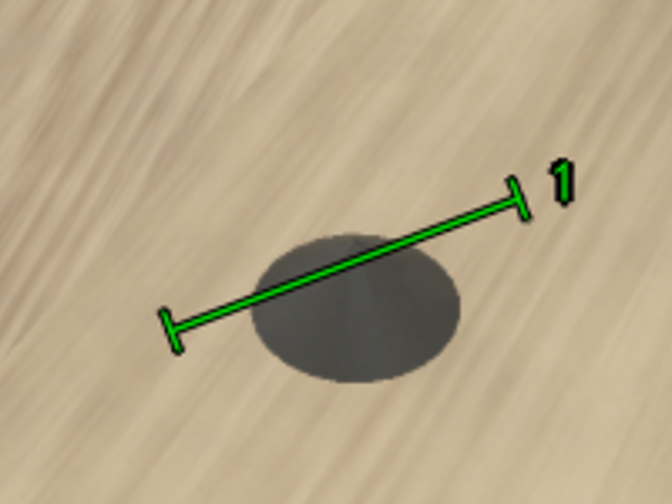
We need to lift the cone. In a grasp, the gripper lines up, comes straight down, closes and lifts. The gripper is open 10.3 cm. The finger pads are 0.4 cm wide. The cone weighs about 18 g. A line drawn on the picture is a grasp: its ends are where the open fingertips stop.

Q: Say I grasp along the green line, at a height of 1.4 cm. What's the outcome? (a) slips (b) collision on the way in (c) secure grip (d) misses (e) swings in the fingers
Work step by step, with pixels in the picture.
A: Open fingertips: [171, 331] and [518, 198]
Way in: clear.
The fingers overlap it by 0.9 cm from their tips.
They meet a corner or a slope.
That's too steep for friction to hold.
Answer: a
